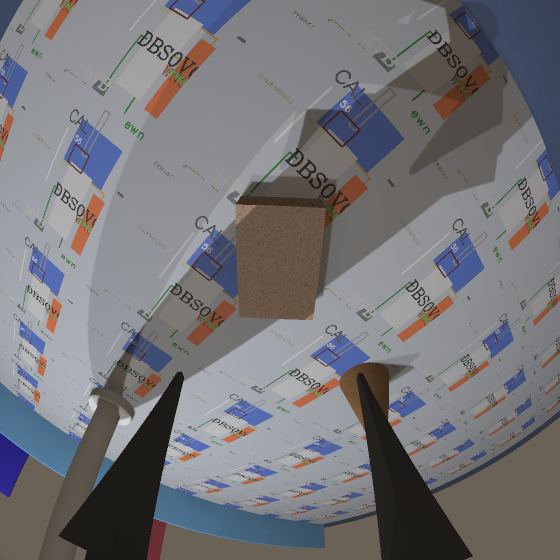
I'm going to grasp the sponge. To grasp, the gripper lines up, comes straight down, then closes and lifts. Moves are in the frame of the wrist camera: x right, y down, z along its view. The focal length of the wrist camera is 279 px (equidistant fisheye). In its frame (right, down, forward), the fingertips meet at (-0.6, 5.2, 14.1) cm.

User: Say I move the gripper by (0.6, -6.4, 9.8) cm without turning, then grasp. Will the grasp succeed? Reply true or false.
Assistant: true

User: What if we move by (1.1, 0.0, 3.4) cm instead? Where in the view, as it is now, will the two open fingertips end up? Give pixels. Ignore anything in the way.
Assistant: (215, 359) and (360, 357)

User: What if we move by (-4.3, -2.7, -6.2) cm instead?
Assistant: (38, 342) and (274, 363)

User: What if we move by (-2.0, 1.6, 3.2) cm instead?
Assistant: (172, 379) and (313, 384)

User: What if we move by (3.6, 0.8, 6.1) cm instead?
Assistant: (256, 360) and (379, 356)
